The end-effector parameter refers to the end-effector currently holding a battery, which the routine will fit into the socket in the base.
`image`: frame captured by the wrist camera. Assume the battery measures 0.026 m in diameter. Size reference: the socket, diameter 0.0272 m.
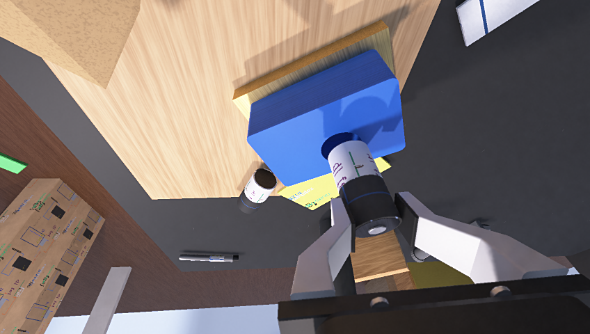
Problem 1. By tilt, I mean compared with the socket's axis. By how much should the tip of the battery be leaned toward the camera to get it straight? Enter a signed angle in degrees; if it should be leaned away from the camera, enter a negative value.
-5°
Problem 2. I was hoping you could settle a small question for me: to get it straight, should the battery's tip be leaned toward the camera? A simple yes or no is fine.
No
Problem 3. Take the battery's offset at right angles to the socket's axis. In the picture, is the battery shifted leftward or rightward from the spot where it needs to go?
It's shifted rightward.
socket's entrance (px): (341, 148)
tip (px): (347, 154)
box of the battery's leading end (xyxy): [328, 139, 367, 166]
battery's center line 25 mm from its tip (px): (360, 187)
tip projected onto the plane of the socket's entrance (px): (345, 148)
